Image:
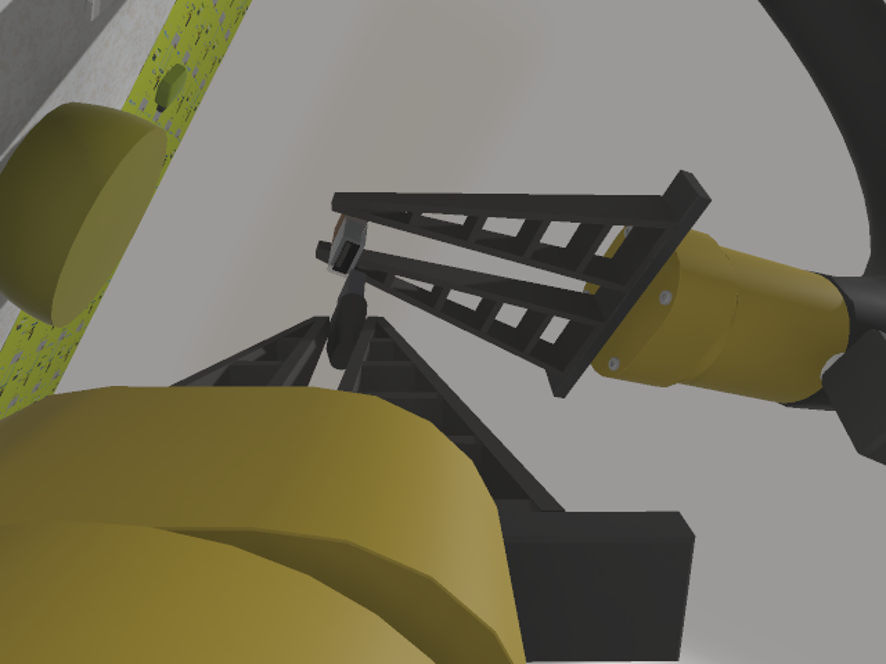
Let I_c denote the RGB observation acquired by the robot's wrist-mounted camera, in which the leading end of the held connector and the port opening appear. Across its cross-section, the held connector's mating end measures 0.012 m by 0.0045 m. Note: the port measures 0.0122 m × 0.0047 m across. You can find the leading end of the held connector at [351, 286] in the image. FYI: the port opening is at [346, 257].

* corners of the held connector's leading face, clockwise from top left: [351, 268], [366, 273], [351, 303], [337, 298]
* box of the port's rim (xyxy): [331, 240, 360, 274]
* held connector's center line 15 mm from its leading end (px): [347, 319]
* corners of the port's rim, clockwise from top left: [346, 240], [360, 245], [345, 274], [331, 269]
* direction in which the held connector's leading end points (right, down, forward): [-0.03, -0.65, 0.76]
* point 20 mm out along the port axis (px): [340, 297]
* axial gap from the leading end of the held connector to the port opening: 17.2 mm
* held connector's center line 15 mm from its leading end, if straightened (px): [347, 319]
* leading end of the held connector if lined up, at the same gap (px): [341, 291]
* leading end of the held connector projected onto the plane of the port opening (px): [356, 252]

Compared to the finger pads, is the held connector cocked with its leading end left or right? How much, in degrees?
1° left

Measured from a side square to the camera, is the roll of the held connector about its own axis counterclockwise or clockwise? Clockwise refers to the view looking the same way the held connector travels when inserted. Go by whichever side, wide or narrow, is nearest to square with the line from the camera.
clockwise

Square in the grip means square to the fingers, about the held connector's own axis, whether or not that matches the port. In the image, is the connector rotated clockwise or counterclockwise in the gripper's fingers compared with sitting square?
clockwise

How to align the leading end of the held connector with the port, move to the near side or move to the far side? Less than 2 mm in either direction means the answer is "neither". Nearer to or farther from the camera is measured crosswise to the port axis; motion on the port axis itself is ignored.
far side

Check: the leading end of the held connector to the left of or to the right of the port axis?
right

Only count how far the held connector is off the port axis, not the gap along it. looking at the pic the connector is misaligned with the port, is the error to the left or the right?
to the right

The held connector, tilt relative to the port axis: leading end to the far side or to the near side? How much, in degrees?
1° to the far side
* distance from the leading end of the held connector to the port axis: 3.8 mm
